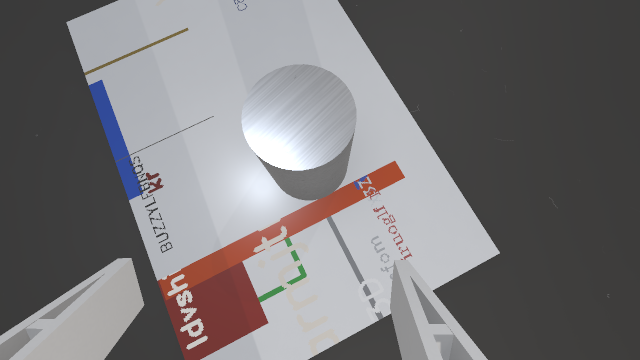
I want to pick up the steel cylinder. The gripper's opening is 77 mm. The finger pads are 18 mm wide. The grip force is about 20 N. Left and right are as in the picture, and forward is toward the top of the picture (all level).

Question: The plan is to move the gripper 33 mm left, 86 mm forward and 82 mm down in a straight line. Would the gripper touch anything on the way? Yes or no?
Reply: Yes
